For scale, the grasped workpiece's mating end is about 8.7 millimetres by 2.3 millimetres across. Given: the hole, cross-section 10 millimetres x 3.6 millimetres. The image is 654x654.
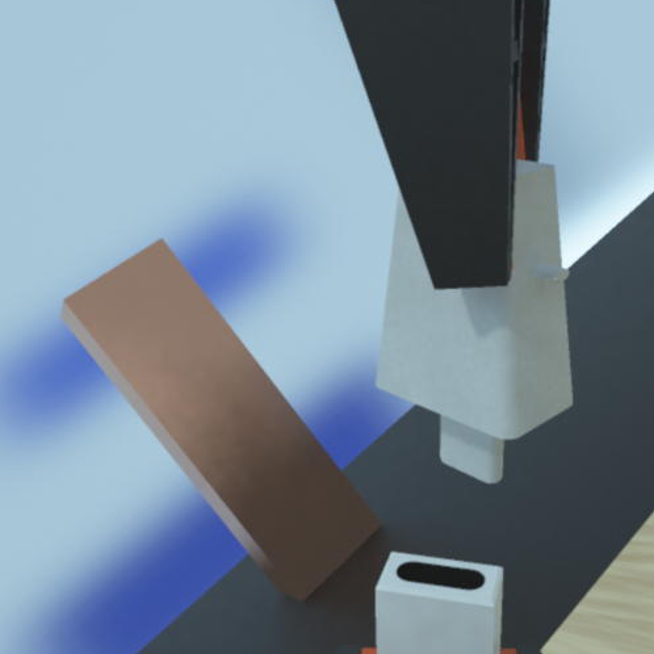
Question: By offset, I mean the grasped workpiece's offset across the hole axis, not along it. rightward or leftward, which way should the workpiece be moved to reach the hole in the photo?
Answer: leftward

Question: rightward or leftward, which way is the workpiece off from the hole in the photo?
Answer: rightward

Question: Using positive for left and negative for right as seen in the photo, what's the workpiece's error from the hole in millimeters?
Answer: -3.2 mm

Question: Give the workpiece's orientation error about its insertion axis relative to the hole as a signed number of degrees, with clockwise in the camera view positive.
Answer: 30°

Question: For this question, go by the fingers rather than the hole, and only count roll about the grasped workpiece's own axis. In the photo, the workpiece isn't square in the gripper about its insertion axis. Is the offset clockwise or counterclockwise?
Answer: Clockwise

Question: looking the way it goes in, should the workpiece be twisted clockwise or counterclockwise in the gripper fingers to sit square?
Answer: counterclockwise

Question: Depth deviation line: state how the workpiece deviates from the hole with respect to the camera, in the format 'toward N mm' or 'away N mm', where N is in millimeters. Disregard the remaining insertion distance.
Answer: away 9.2 mm
